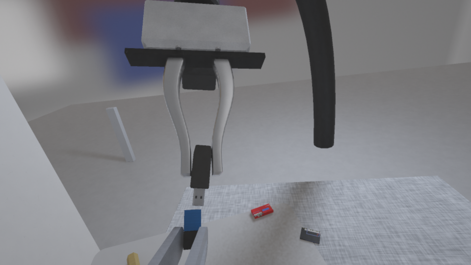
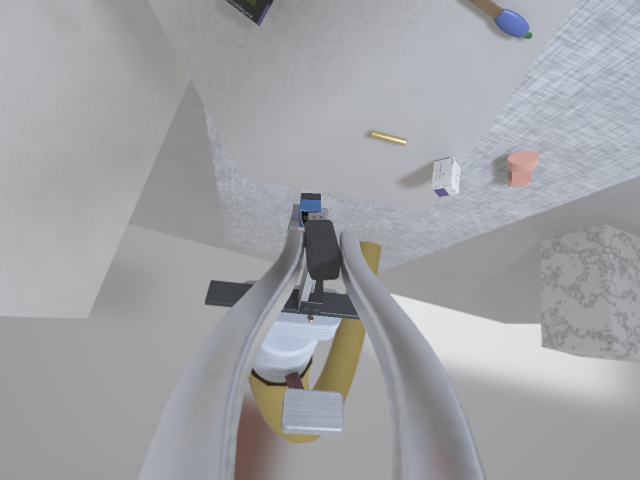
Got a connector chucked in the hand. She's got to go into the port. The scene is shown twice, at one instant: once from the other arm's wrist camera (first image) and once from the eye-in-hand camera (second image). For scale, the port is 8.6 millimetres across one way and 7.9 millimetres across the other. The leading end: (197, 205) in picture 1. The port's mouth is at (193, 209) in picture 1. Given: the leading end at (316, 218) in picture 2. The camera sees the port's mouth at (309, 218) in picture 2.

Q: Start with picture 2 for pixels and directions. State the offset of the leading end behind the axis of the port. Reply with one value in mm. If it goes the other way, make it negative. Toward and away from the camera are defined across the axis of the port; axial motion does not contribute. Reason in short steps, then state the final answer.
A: Picture 2: leading end at (316, 218), port at (309, 218)
Picture 1: leading end at (197, 205), port at (193, 209)
Let g be the gap along the axis, d the offset away from picture 2's camera, and s the offset to the right in picture 2
s ≈ 3.4 mm
In picture 2 it looks -0.2 mm out along the axis: 0.41 g + 0.91 d - 0.02 s = -0.2
In picture 1 it looks 2.5 mm out along the axis: 1.0 g + 0.02 d = 2.5
Solving: g = 2.5 mm, d = -1.3 mm
Answer: -1.3
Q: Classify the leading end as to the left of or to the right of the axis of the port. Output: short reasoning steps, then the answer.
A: Leading end at (316, 218), port at (309, 218)
Gap along the axis ≈ 2.5 mm
Pushed straight in, it lands at (316, 216)
Its miss has a component of 6.5 px to the right
Scale that way ≈ 1.94 px/mm
Offset = 6.5 / 1.94 = 3.4 mm
Answer: Right
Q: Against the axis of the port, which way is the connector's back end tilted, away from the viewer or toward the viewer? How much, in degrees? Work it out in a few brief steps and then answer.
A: If it were straight, the connector would be seen about 24° from end-on
It's seen about 28° from end-on
Its back end leans 28 - 24 = 4° away from the viewer, so its leading end points toward the viewer
Answer: Away, 4°
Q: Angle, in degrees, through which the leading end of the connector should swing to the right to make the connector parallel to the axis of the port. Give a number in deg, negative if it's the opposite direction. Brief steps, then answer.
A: Leading end at (316, 218)
30 mm back along its center line: (322, 251)
If it were straight, that would be at (315, 247)
The difference has a component of 6.4 px to the right
At about 2.37 px/mm, that's 6.4 / 2.37 = 2.7 mm
Its back end leans asin(2.7 / 30) = 5° that way, so its leading end points to the left
Answer: 5
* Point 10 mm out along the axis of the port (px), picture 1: (193, 194)
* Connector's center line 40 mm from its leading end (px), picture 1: (202, 150)
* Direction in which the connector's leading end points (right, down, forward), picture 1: [-0.04, 0.95, -0.30]
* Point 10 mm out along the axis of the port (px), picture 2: (309, 226)
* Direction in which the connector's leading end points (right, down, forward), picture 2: [-0.08, -0.54, 0.84]
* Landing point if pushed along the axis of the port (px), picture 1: (197, 209)
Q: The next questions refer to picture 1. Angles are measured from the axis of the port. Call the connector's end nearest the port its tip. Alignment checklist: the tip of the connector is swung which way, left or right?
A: left
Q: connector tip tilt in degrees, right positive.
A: -5
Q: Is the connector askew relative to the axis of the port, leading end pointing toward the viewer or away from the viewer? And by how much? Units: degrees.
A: Away, 3°
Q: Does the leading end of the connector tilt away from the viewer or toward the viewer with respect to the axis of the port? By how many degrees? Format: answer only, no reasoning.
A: Away, 3°
